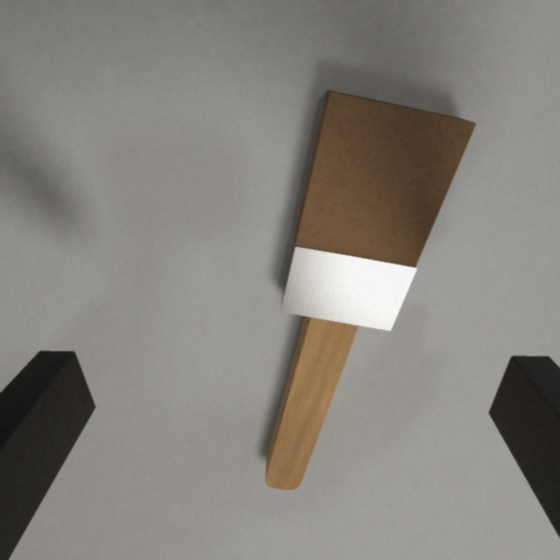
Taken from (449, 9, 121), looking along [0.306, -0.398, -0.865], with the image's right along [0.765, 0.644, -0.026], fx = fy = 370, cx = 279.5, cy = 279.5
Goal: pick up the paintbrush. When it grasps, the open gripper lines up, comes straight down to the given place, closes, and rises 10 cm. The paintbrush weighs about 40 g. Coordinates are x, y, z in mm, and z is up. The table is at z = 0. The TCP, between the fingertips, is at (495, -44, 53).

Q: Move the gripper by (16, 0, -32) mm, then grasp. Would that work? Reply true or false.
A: false

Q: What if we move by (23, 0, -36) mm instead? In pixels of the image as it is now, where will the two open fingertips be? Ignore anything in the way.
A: (192, 338) and (487, 341)
